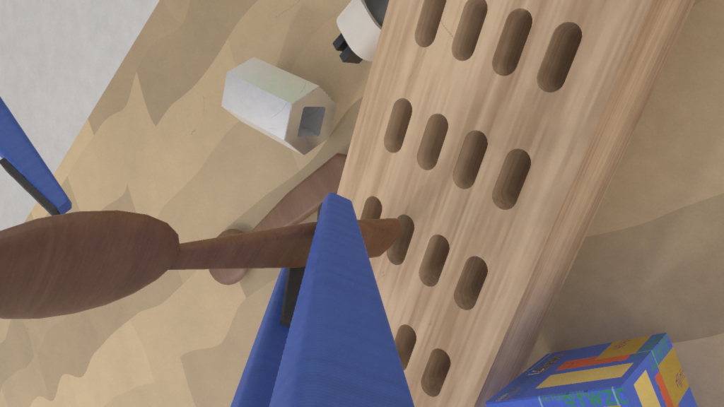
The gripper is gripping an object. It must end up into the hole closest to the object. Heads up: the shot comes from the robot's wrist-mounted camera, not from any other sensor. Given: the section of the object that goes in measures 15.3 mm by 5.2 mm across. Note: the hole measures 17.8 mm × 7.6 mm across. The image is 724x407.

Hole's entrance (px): (400, 240)
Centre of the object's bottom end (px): (392, 237)
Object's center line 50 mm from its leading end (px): (281, 247)
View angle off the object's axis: 35°

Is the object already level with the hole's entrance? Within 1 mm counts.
Yes
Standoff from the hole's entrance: 0.0007 m
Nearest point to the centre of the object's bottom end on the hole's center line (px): (398, 240)
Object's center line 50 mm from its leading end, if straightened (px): (276, 268)
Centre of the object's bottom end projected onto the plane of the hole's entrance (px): (393, 236)

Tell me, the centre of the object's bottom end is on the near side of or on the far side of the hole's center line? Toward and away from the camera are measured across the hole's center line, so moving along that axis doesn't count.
Far side

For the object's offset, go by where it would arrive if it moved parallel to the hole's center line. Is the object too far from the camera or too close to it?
Too far from the camera, by 2.1 mm.

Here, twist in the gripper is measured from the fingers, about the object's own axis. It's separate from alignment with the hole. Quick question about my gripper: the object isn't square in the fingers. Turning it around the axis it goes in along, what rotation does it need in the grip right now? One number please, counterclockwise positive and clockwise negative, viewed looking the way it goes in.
-4°

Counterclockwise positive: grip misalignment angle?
+4°

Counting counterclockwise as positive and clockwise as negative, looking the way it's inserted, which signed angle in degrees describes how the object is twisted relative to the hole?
-16°

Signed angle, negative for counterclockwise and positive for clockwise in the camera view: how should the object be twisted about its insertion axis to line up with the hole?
-16°

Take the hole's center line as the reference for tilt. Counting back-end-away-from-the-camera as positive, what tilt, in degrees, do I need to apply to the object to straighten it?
4 degrees

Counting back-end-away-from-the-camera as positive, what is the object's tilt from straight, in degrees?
-4 degrees

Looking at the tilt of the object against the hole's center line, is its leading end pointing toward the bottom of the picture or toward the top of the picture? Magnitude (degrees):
Down, 6°
